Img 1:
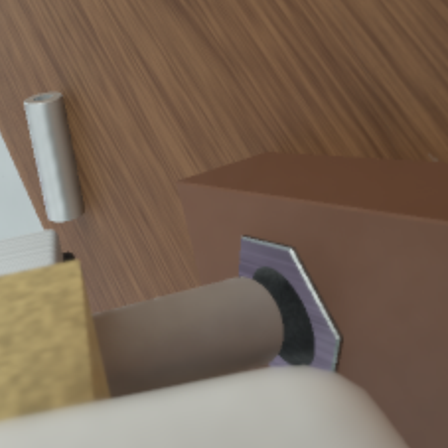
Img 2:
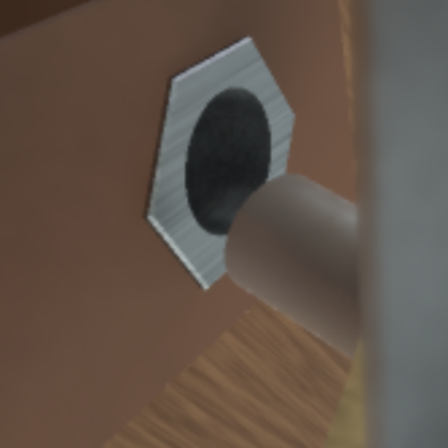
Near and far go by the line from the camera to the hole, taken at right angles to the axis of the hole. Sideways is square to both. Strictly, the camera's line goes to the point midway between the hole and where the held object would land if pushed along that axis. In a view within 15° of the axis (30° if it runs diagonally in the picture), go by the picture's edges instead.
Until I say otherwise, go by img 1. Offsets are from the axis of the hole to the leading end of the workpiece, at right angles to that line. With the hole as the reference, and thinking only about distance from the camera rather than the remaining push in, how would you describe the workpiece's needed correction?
Further from the camera

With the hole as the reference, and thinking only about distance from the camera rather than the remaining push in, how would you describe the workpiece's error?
Closer to the camera than the target

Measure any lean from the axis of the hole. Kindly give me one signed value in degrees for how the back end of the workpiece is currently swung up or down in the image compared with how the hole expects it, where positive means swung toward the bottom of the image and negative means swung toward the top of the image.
-2.9°

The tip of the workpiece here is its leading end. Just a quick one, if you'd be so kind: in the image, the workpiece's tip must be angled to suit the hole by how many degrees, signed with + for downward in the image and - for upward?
-2.9°

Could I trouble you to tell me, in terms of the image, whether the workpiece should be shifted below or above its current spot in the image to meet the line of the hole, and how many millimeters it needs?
Below, 1.4 mm

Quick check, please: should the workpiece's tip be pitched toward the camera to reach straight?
Yes

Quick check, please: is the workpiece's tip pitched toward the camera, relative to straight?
No

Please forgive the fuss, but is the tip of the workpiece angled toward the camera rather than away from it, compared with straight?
No
